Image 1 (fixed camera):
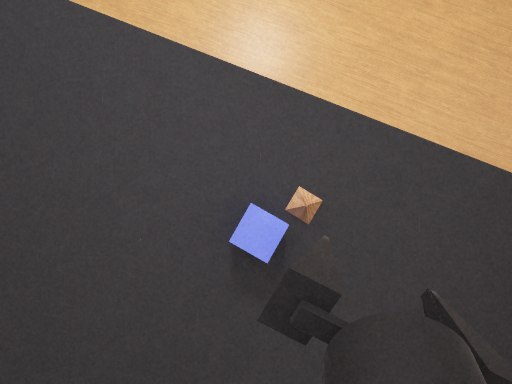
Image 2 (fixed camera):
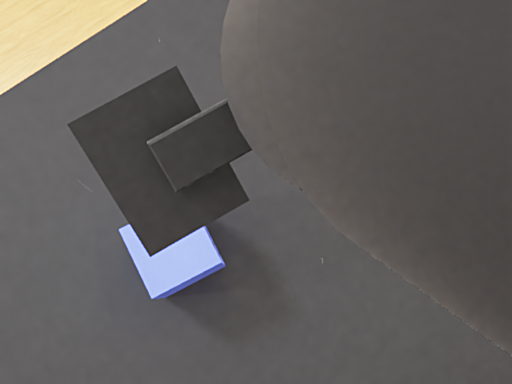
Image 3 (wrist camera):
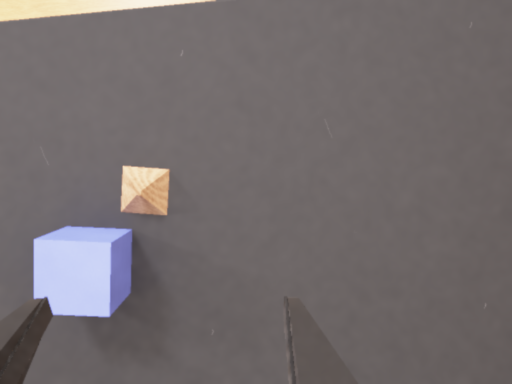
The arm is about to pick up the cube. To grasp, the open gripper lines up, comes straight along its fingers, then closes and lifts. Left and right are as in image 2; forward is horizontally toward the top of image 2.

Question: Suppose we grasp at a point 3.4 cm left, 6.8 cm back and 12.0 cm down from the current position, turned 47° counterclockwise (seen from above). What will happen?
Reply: It slips out as the fingers close.
